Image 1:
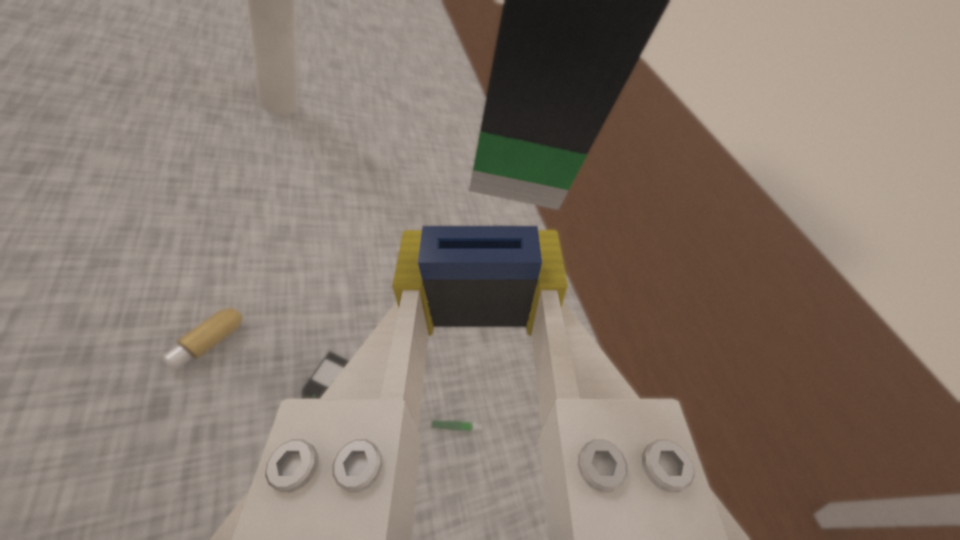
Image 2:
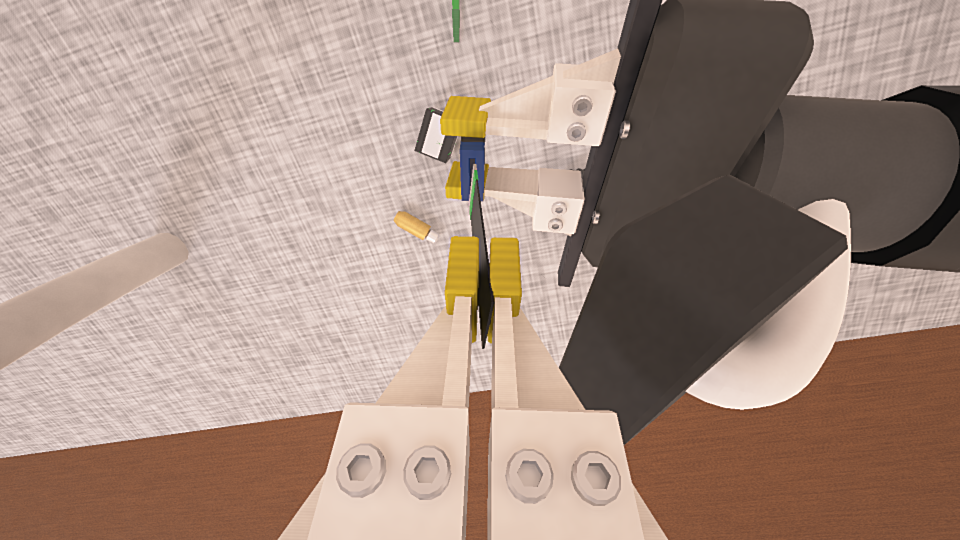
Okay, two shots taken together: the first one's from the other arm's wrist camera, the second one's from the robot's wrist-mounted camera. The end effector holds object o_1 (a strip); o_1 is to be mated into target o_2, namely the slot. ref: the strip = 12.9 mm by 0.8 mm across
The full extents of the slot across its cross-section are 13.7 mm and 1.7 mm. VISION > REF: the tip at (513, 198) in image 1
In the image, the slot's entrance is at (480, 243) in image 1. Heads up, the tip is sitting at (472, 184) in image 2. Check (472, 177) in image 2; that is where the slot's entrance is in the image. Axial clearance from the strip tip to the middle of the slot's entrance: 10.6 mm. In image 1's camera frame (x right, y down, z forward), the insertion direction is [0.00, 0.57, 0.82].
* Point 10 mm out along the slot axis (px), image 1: (480, 199)
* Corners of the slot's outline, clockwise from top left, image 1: (438, 239), (521, 239), (521, 247), (438, 247)
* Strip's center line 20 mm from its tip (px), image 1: (565, 54)
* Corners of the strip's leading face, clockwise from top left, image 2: (473, 163), (476, 164), (471, 203), (468, 202)
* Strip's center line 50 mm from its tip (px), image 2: (485, 300)
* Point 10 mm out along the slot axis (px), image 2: (470, 195)
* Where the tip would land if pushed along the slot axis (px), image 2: (473, 164)
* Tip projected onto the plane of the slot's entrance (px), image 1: (508, 245)

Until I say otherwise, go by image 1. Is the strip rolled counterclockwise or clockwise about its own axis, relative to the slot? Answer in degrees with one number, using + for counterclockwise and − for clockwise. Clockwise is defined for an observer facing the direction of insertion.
-7

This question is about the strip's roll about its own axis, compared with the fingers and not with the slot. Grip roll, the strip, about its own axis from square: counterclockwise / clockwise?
Clockwise

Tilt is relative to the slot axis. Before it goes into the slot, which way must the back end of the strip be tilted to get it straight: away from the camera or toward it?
The back end must be tilted 5° away from the camera.

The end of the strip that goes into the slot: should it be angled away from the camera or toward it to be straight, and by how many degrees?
Toward the camera, 5°

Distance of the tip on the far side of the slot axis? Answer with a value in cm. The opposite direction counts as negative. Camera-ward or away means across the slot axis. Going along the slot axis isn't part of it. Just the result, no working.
-0.02

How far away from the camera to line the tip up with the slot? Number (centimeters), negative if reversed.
0.02

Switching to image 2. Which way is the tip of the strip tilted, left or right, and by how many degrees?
Left, 5 degrees

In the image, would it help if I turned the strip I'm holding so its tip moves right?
Yes

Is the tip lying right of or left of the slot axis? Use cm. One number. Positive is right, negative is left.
0.02

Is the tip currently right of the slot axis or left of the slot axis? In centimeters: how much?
Right, 0.02 cm
